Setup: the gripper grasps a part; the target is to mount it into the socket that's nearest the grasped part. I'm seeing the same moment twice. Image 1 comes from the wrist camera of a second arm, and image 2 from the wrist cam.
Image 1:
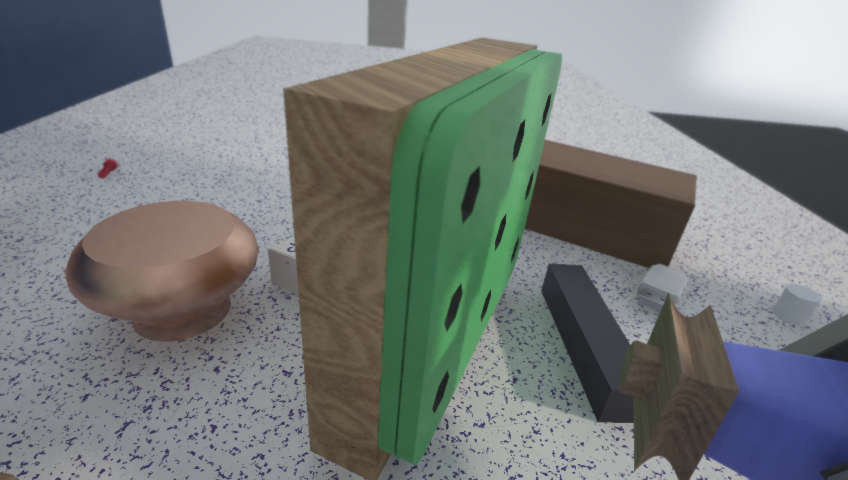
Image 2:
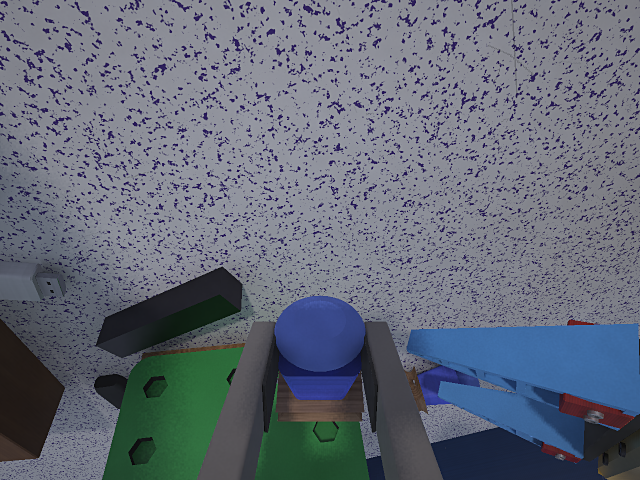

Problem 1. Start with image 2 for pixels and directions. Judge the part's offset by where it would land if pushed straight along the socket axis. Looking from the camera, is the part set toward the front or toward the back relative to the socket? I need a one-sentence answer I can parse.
It is set toward the back.

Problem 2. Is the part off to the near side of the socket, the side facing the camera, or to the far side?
far

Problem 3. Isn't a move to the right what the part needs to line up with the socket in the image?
Yes

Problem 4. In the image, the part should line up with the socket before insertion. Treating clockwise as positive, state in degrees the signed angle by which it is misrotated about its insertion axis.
+6°

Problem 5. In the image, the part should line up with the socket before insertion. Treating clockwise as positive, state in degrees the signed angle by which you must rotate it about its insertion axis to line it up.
-6°
